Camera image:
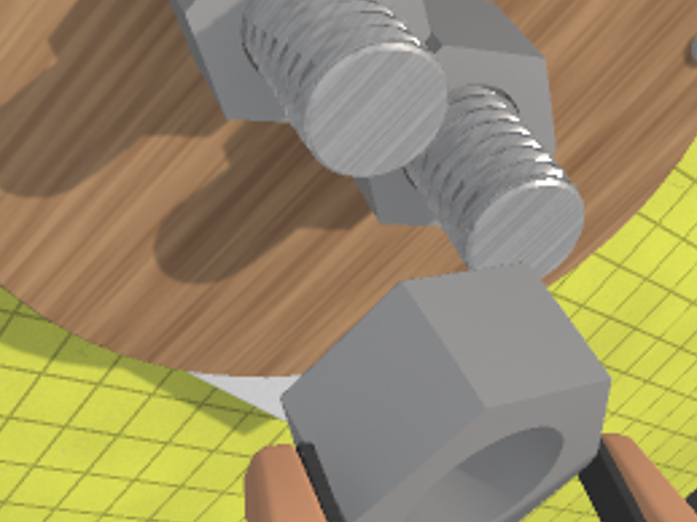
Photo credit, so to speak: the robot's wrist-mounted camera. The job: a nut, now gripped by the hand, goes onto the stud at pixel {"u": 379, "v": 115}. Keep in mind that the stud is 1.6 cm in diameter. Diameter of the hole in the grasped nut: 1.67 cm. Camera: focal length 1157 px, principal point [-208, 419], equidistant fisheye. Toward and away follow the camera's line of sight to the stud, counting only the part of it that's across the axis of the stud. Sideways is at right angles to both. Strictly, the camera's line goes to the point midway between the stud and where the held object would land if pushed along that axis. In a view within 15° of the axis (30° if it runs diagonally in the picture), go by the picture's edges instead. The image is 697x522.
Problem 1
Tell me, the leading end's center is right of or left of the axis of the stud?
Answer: Left
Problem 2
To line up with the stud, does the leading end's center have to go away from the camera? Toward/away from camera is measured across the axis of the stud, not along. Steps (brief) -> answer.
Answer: Leading end at [410, 369], stud at [379, 115]
Gap along the axis ≈ 19.2 mm
Pushed straight on, it lands at [341, 234]
Its miss has a component of 80.6 px away from the camera
Scale that way ≈ 7.41 px/mm
Offset = 80.6 / 7.41 = 10.9 mm
Answer: No
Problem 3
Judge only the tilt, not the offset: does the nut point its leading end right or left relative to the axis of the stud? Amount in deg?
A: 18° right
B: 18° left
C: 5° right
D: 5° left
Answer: D
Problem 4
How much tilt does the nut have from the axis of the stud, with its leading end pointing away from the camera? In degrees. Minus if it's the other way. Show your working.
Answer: If it were straight, the nut would be seen about 53° from end-on
It's seen about 63° from end-on
Its rear end leans 63 - 53 = 10° away from the camera, so its leading end points towards the camera
Answer: -10
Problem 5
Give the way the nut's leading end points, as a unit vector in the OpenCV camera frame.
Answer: [-0.21, -0.77, 0.61]
